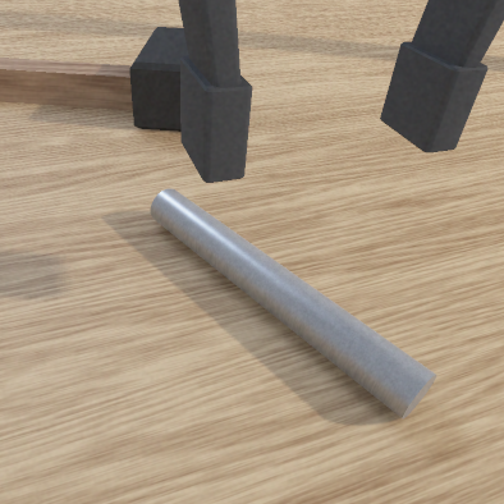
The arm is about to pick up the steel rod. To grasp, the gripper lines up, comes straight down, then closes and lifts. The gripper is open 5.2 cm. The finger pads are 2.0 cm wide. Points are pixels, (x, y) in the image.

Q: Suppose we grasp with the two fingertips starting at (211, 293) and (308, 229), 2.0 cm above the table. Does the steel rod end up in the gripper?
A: No
